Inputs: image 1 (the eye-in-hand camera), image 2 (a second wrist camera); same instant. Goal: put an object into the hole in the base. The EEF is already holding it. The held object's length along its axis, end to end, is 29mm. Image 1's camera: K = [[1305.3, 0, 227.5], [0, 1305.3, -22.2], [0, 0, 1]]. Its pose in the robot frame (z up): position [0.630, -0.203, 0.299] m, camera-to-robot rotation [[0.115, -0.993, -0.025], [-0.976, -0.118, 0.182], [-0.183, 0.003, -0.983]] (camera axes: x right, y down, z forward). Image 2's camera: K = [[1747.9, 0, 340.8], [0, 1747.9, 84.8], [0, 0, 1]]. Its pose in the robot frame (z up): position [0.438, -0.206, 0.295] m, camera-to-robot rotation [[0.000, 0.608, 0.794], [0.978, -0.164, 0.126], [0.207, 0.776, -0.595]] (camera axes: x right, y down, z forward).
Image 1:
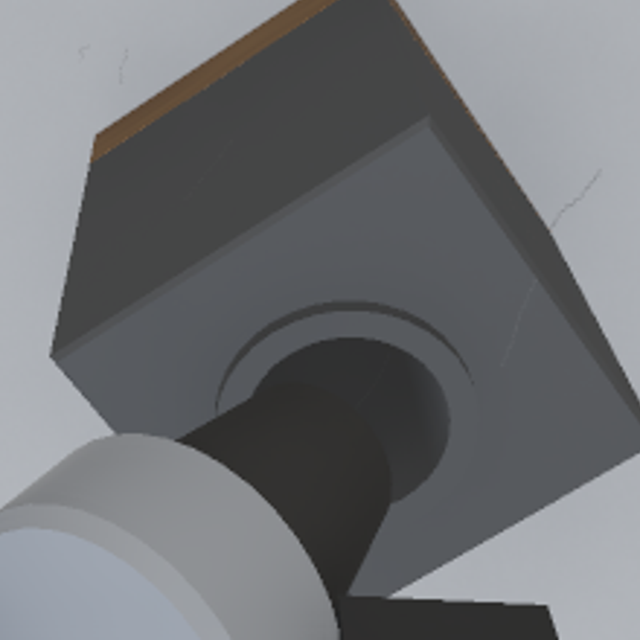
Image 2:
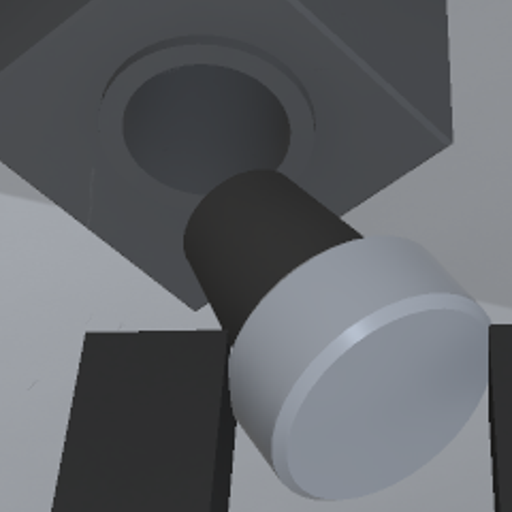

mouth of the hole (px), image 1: [347, 427]
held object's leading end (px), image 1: [313, 463]
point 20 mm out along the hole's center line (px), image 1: [375, 597]
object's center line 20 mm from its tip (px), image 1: [173, 612]
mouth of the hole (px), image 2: [206, 131]
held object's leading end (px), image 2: [241, 223]
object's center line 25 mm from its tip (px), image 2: [368, 377]
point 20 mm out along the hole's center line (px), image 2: [189, 260]
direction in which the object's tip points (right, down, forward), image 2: [-0.51, -0.52, 0.68]
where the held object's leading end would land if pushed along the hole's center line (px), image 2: [247, 159]
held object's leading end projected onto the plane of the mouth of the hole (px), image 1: [304, 386]

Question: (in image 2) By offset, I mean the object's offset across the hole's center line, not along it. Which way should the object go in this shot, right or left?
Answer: It should go left.

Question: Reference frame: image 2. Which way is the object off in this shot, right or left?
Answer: It's off to the right.

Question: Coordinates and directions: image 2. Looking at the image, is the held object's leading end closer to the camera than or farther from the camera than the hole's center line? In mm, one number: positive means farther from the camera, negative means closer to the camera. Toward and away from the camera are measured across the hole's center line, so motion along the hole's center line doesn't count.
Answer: +3.2

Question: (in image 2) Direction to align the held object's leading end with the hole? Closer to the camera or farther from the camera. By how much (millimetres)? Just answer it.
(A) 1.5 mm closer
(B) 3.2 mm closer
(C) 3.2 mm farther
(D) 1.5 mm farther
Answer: B

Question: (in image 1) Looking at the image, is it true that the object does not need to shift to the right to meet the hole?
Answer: No

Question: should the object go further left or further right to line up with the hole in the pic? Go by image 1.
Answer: further right

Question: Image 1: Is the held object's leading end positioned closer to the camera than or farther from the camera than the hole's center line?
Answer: closer
